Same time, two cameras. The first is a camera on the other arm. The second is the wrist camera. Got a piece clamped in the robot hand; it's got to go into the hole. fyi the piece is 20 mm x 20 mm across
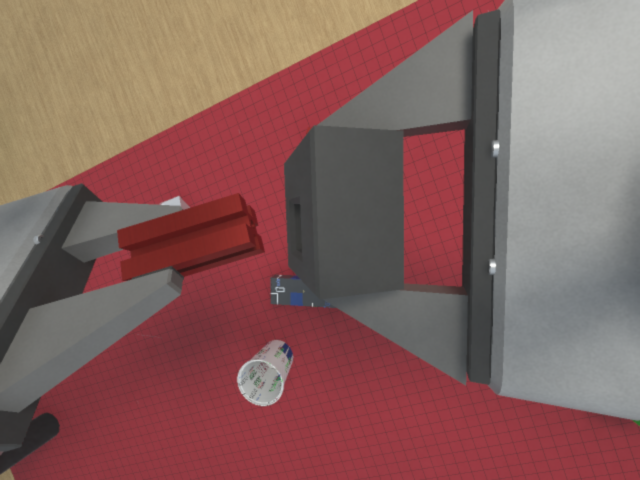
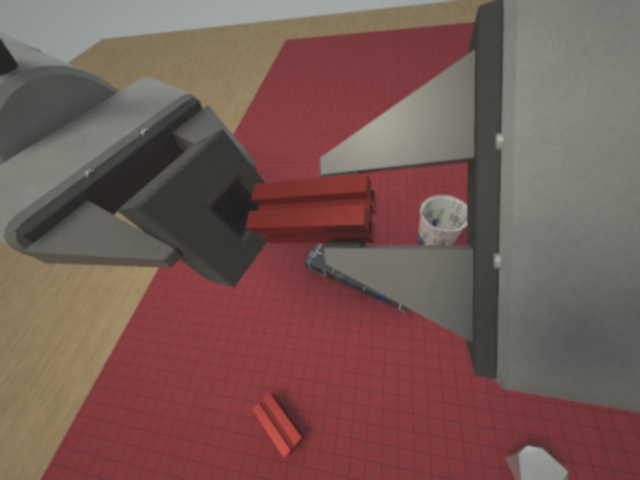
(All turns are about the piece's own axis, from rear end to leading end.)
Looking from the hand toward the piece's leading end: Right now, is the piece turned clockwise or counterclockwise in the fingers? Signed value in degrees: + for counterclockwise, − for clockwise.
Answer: -26
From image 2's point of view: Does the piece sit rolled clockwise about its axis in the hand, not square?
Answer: yes
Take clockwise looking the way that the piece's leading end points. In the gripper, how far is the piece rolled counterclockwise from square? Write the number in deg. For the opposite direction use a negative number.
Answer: -26
